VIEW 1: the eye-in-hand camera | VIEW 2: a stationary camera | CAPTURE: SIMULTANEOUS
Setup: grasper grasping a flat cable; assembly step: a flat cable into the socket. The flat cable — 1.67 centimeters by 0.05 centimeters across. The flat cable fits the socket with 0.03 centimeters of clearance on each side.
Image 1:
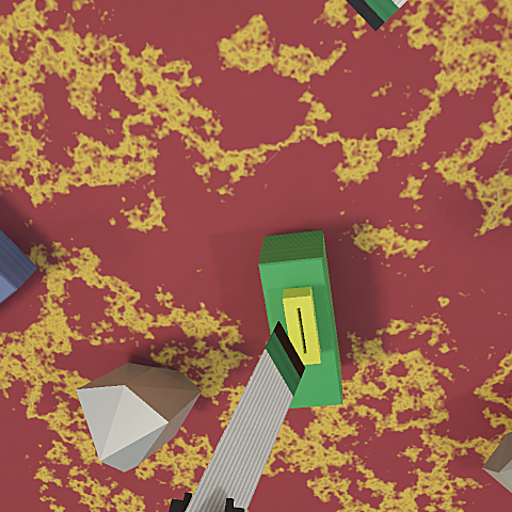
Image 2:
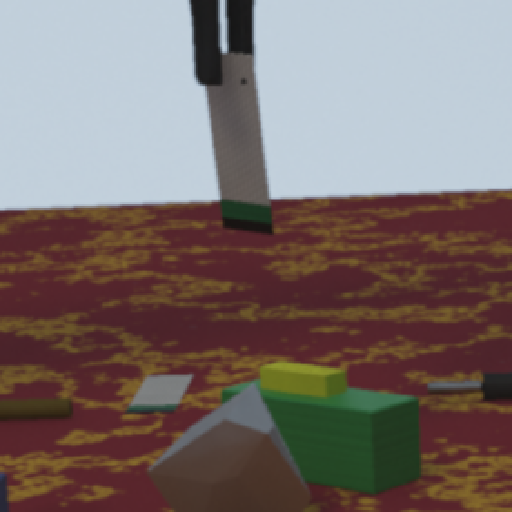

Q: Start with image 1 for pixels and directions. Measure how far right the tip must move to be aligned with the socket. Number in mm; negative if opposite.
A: 3

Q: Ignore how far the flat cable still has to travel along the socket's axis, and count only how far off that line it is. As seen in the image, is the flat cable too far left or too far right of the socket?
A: Too far left

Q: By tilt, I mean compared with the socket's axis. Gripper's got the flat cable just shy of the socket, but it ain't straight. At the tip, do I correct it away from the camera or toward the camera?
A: Away

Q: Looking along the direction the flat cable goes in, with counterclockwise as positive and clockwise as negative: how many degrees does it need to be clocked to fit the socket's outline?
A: -14.8°

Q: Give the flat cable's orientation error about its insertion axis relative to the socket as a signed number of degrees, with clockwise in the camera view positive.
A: -14.8°

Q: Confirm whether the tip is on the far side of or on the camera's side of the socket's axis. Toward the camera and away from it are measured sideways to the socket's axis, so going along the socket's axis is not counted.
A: Camera's side

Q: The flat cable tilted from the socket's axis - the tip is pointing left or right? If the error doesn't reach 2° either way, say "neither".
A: Right

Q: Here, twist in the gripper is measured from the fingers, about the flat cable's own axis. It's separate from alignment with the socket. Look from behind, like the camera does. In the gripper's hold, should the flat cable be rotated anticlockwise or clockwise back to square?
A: It should be rotated clockwise by 34.4 degrees.

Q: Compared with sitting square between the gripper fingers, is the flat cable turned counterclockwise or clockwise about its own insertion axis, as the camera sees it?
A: Counterclockwise

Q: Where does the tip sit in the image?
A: (291, 344)

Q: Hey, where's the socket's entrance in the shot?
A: (302, 331)

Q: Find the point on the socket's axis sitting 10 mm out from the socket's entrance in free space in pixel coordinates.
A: (301, 348)

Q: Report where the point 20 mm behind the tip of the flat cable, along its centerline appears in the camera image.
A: (265, 404)

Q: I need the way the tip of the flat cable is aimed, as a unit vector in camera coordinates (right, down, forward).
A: [0.36, -0.54, 0.76]

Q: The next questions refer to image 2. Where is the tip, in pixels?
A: (248, 231)

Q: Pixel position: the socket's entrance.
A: (302, 368)

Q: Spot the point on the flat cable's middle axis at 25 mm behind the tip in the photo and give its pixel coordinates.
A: (239, 157)

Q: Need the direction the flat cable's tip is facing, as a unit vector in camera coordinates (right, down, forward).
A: [0.14, 0.83, 0.54]

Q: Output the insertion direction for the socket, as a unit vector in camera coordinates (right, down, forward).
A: [0.06, 0.98, 0.20]

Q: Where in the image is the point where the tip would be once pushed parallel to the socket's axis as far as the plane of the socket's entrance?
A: (254, 361)

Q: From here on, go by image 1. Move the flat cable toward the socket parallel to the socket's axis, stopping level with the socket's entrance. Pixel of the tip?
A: (297, 277)

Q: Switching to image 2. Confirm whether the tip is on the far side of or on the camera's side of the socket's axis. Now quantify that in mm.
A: 14 mm to the far side

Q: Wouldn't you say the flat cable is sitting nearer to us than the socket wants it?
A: No
